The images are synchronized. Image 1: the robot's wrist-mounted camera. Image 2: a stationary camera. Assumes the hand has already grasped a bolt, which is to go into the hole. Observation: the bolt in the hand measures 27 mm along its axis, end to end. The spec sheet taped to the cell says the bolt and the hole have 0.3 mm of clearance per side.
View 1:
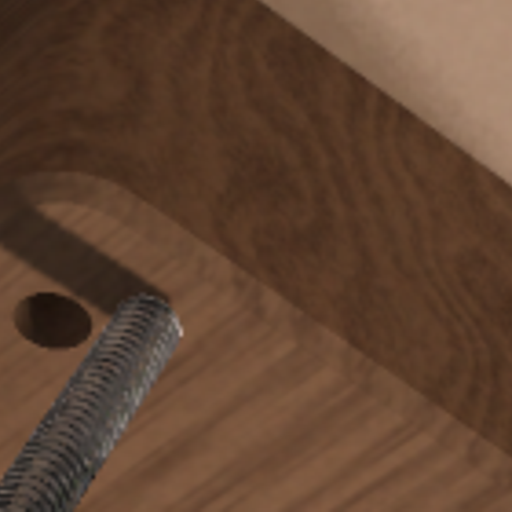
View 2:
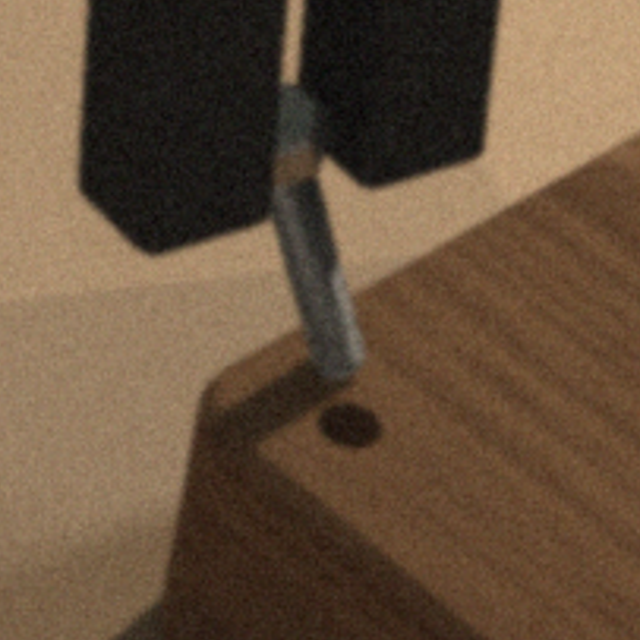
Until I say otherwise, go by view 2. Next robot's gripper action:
Swing the bolt's tail end 16° to the right and 13° away from the viewer, pivoting on its tip. Shift the bolt 1.8 mm to the right and 5.7 mm toward the viewer. Then guide it straight in.

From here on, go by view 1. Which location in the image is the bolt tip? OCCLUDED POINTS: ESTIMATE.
(149, 323)

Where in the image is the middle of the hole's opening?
(52, 321)

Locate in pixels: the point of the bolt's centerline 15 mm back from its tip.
(53, 470)

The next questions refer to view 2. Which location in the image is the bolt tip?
(338, 358)

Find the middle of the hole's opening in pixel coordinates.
(349, 425)

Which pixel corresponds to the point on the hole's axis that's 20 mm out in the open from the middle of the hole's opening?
(395, 215)

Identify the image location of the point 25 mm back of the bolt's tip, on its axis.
(279, 140)

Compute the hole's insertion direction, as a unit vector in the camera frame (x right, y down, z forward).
[-0.10, 0.76, 0.65]

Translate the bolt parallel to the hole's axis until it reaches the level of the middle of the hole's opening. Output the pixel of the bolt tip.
(336, 366)

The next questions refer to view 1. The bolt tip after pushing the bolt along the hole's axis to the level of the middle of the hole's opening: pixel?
(151, 313)
